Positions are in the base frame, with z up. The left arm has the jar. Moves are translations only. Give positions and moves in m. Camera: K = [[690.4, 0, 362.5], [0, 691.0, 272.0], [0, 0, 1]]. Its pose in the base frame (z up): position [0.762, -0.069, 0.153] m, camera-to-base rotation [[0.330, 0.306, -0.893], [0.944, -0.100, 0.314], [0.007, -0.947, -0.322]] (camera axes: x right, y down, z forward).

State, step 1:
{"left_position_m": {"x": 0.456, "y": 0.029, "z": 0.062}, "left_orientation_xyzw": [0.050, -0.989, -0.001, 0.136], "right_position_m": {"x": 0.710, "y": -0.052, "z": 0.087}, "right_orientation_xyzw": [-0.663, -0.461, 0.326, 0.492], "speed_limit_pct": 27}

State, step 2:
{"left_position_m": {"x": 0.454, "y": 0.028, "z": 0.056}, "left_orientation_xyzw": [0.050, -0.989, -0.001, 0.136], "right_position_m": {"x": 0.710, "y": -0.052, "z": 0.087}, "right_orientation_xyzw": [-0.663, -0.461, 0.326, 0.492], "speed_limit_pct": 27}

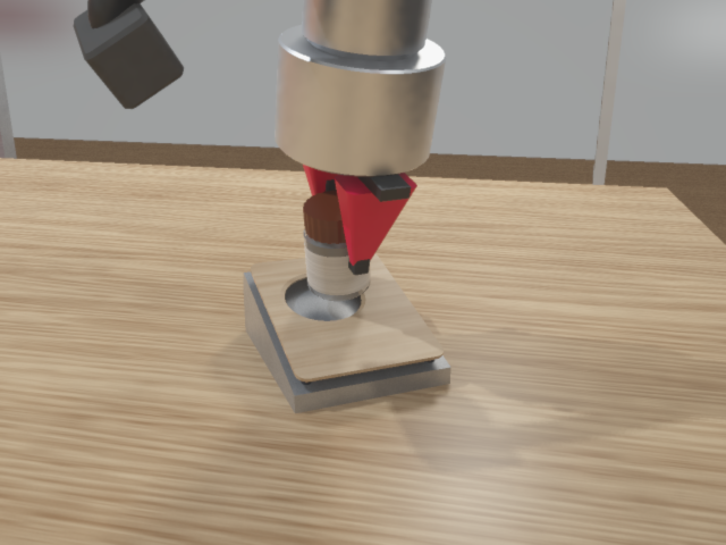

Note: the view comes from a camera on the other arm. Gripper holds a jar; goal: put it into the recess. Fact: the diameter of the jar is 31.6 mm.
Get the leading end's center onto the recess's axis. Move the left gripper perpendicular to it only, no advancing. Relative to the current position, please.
{"x": 0.002, "y": -0.009, "z": 0.000}
